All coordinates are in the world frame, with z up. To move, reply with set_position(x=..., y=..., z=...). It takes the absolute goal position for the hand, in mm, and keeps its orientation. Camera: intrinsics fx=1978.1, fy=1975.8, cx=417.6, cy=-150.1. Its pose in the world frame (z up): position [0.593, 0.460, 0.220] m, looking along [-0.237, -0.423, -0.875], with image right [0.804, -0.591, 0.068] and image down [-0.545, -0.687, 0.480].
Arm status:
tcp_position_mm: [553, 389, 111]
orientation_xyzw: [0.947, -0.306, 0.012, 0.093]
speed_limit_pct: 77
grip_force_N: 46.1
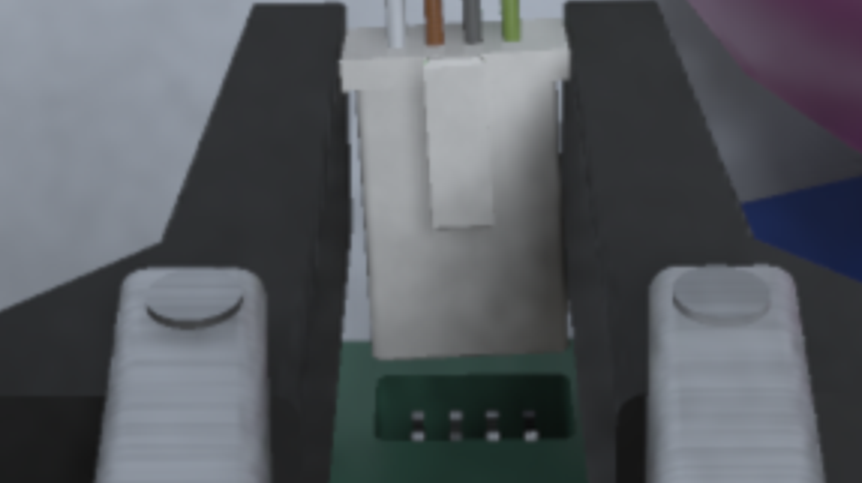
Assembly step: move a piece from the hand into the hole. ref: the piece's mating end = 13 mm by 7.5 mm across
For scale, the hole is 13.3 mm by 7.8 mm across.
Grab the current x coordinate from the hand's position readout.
553

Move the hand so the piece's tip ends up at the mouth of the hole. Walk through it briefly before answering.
Now at [553, 389, 111]
Move by [-2, -3, 3]
x: 553 - 2 = 551
y: 389 - 3 = 386
z: 111 + 3 = 114
Answer: set_position(x=551, y=386, z=114)
